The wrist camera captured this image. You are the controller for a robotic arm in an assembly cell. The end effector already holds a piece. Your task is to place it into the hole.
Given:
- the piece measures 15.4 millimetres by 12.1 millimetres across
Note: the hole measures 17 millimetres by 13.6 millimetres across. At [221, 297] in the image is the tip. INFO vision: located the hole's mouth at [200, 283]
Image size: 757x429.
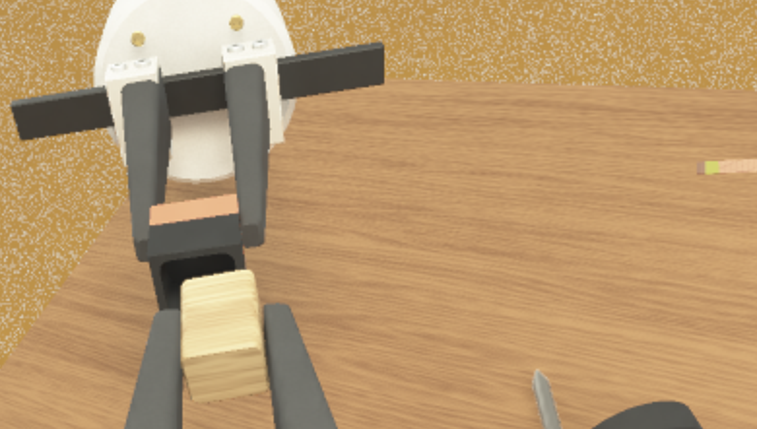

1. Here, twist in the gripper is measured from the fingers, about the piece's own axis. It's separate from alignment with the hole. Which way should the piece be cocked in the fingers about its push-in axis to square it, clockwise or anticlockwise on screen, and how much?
clockwise, 8°
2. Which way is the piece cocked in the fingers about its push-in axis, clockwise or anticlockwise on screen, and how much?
anticlockwise, 8°
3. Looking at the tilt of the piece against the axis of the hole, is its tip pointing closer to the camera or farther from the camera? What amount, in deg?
Closer, 1°
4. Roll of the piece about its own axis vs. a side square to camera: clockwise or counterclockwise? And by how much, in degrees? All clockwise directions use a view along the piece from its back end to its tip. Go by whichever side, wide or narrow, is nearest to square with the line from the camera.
Counterclockwise, 8°
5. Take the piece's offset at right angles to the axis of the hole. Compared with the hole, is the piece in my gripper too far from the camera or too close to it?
It's too close to the camera.
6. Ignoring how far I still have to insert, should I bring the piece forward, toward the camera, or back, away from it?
I should bring it back.
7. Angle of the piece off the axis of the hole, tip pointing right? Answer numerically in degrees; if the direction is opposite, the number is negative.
0
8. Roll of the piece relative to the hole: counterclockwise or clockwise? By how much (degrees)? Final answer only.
Counterclockwise, 3°
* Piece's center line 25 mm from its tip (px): [225, 369]
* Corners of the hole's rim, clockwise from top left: [157, 262], [233, 251], [240, 303], [168, 313]
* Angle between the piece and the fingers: 1°
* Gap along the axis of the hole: 11.8 mm
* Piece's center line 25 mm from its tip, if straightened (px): [225, 367]
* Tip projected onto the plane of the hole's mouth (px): [219, 269]
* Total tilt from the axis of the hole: 1°
